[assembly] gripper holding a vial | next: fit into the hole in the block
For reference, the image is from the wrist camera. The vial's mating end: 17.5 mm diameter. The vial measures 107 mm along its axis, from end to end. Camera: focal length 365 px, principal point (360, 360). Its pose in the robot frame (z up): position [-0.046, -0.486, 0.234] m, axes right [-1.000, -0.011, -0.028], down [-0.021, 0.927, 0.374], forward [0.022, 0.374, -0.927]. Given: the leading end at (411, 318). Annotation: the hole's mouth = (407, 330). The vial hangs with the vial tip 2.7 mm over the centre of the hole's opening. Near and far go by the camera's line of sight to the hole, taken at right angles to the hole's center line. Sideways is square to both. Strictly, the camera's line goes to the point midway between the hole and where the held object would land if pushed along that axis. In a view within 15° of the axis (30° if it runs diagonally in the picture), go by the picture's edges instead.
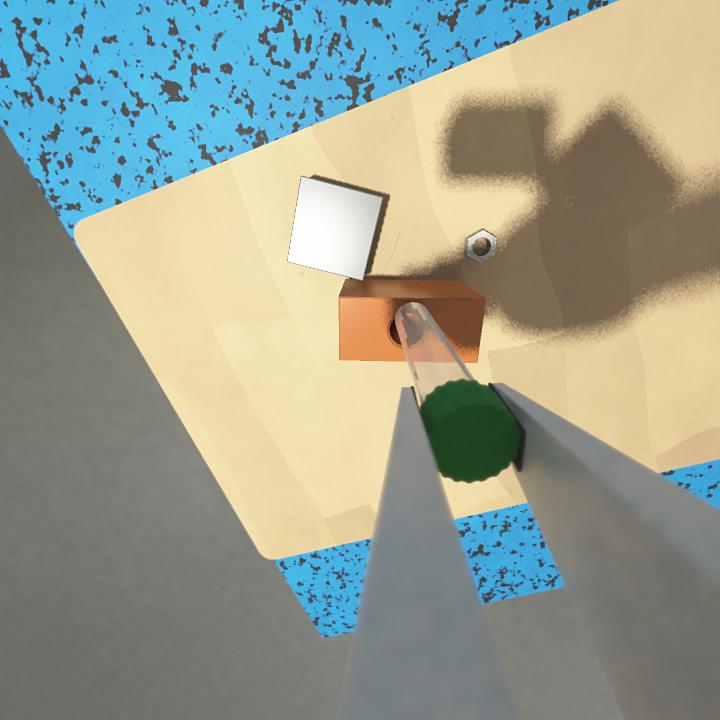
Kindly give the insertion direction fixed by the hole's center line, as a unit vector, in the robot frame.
[0.00, 0.00, -1.00]

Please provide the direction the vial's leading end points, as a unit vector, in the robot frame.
[0.03, 0.00, -1.00]

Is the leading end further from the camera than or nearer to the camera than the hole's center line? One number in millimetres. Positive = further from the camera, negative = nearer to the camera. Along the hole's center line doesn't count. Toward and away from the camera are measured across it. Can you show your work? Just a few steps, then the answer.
Leading end at (411, 318), hole at (407, 330)
Gap along the axis ≈ 2.7 mm
Pushed straight in, it lands at (411, 317)
Its miss has a component of 11.1 px nearer to the camera
Scale that way ≈ 1.86 px/mm
Offset = 11.1 / 1.86 = 6.0 mm
Final answer: -6.0

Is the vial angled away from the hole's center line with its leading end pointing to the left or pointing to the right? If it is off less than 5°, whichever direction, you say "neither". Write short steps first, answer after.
Leading end at (411, 318)
50 mm back along its center line: (429, 354)
If it were straight, that would be at (425, 354)
The difference has a component of 3.4 px to the right
At about 2.7 px/mm, that's 3.4 / 2.7 = 1.3 mm
Its rear end leans asin(1.3 / 50) = 1° that way, so its leading end points to the left
Final answer: neither

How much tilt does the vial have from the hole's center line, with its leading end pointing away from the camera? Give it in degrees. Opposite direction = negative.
-1

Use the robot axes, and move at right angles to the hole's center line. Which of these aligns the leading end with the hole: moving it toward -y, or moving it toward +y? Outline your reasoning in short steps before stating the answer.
Move to the right ≈ -4.2 mm, along [-0.93, -0.37, 0.00]
Move further from the camera ≈ 6.0 mm, along [-0.37, 0.93, 0.00]
y: -4.2 × -0.37 + 6.0 × 0.93 = 7.1 mm
Final answer: +y

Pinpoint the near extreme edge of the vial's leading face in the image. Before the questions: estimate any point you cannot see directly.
(407, 304)

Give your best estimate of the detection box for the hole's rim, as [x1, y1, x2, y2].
[389, 313, 424, 346]

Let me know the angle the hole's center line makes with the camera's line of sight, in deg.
18°
